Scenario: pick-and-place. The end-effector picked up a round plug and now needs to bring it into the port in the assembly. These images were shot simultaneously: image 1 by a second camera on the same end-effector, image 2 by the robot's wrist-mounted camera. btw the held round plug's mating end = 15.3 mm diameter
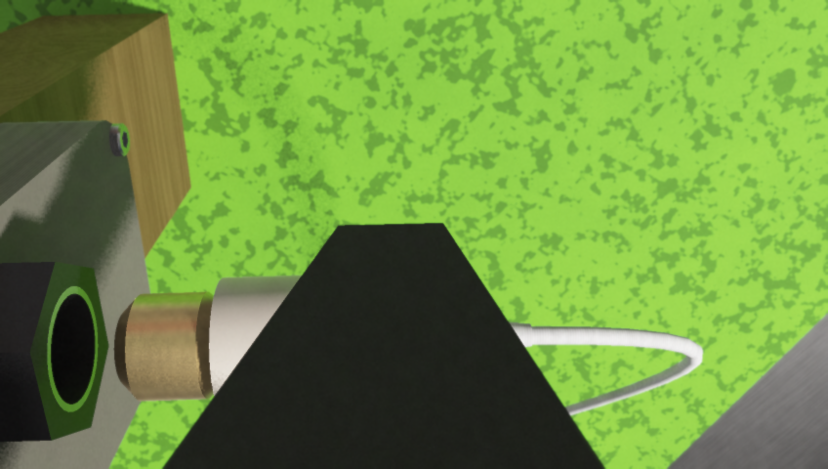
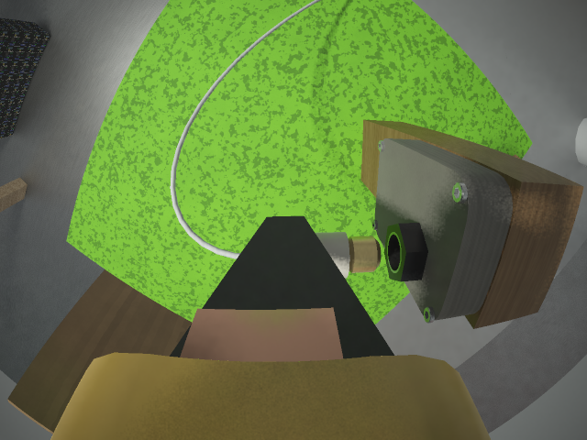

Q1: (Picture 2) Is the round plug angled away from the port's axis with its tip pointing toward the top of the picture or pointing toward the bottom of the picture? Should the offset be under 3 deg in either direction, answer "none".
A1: none
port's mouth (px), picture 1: [74, 348]
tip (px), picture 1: [127, 347]
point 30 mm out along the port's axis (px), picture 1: [283, 343]
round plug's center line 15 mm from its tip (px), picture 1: [231, 344]
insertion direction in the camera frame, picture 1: [-1.00, 0.02, -0.01]
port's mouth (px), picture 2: [393, 252]
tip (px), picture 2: [377, 253]
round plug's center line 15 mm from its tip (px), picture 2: [342, 255]
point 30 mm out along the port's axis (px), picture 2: [325, 255]
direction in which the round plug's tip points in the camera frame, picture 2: [1.00, -0.02, 0.00]
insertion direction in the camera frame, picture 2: [1.00, -0.02, 0.01]
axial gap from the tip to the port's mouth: 8 mm
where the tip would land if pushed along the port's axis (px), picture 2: [394, 252]
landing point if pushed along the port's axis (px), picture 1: [73, 348]
